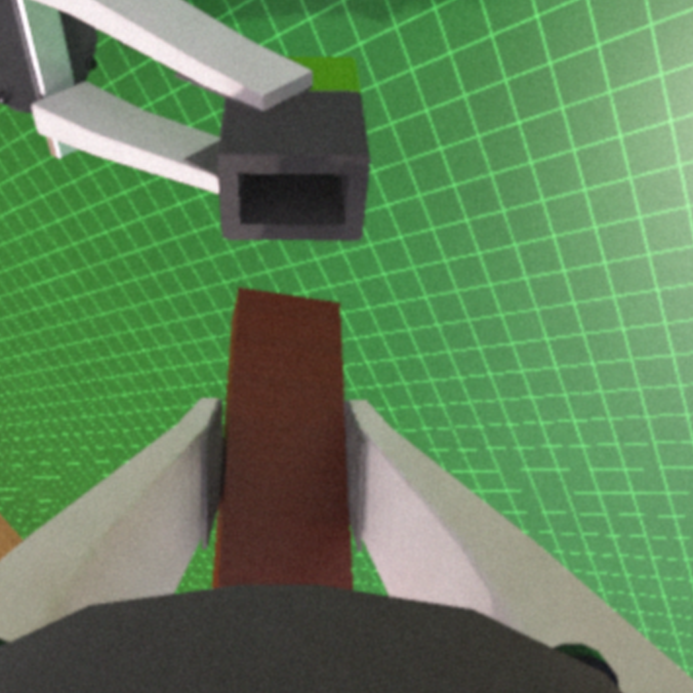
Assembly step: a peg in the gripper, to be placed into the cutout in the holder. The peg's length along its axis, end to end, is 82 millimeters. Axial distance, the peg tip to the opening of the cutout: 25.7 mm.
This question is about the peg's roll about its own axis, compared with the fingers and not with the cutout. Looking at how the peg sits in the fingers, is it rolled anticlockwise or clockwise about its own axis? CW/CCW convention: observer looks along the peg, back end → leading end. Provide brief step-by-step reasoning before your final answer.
Across its leading end, its midline runs from (237, 302) to (331, 316)
Square in the fingers, that would run from (237, 309) to (332, 310)
So it's rolled about 11° clockwise
=> Clockwise

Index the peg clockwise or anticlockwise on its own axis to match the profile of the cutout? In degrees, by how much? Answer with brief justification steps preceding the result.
Across its leading end, its midline runs from (237, 302) to (331, 316)
Matched to the cutout, that would run from (237, 309) to (332, 310)
So it's rolled about 11° clockwise
=> Anticlockwise, 11 degrees

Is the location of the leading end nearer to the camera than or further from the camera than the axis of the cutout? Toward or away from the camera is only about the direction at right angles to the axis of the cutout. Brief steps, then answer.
Leading end at (285, 309), cutout at (292, 200)
Gap along the axis ≈ 25.7 mm
Pushed straight in, it lands at (285, 252)
Its miss has a component of 52.3 px further from the camera
Scale that way ≈ 3.02 px/mm
Offset = 52.3 / 3.02 = 17.3 mm
=> Further

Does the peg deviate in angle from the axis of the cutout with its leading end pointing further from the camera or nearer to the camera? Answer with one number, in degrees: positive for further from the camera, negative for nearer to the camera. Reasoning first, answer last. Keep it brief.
Leading end at (285, 309)
50 mm back along its center line: (282, 470)
If it were straight, that would be at (283, 457)
The difference has a component of 14.2 px further from the camera
At about 2.68 px/mm, that's 14.2 / 2.68 = 5.3 mm
Its back end leans asin(5.3 / 50) = 6° that way, so its leading end points nearer to the camera
=> -6

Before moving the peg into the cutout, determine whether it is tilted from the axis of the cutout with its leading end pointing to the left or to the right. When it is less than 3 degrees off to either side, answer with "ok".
ok

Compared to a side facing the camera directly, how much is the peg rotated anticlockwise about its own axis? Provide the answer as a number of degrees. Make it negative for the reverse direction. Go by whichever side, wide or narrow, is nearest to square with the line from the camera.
-11
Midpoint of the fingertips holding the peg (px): (283, 444)
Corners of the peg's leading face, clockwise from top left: (241, 287), (336, 301), (326, 331), (234, 317)
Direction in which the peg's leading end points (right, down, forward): [0.01, -0.82, 0.57]
